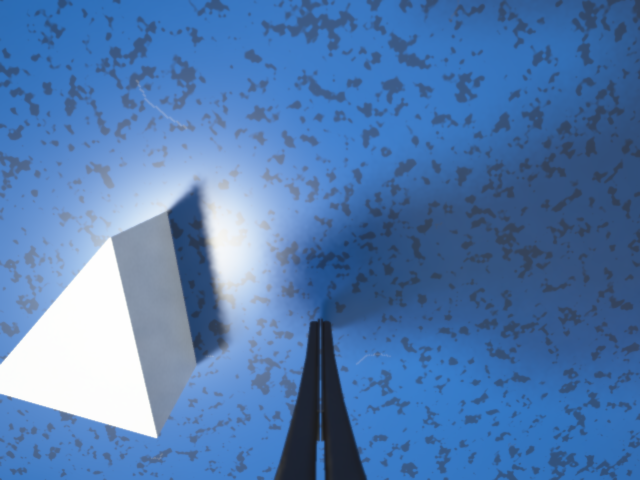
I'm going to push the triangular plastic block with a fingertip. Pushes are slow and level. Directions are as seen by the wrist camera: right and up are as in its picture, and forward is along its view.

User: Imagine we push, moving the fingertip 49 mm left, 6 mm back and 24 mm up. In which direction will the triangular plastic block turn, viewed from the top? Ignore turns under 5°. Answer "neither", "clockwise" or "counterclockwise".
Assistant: counterclockwise
